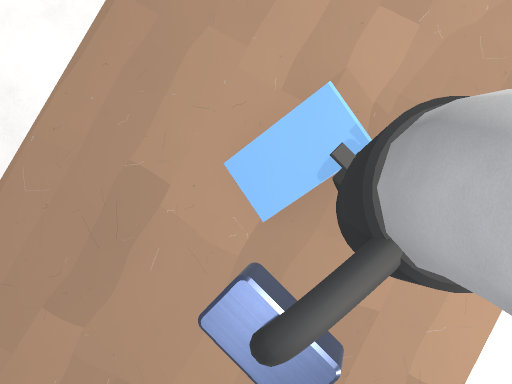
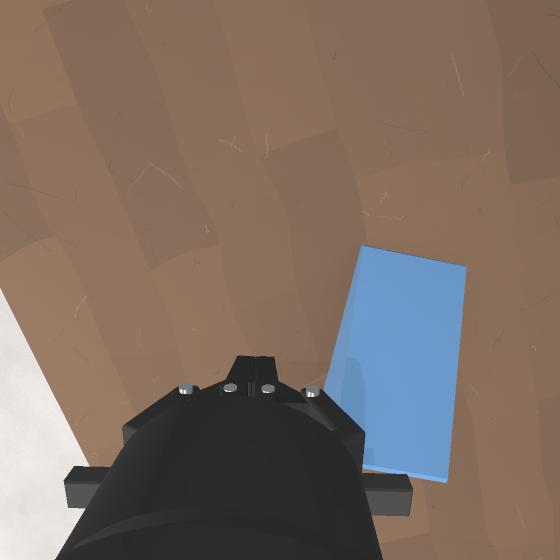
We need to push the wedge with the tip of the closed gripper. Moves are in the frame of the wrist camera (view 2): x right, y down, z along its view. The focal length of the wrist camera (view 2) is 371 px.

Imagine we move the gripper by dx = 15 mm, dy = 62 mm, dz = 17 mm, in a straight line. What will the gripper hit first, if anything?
Nothing

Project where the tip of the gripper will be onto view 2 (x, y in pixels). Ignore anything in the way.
[289, 499]

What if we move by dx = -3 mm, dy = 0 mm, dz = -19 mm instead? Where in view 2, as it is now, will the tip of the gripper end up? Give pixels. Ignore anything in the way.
[244, 389]

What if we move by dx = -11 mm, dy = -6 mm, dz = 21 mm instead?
[236, 351]

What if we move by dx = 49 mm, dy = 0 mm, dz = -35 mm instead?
[399, 404]

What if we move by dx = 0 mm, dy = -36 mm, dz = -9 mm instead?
[253, 291]

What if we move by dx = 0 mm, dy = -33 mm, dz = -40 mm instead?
[247, 305]

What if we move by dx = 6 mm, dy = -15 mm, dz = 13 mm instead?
[270, 337]
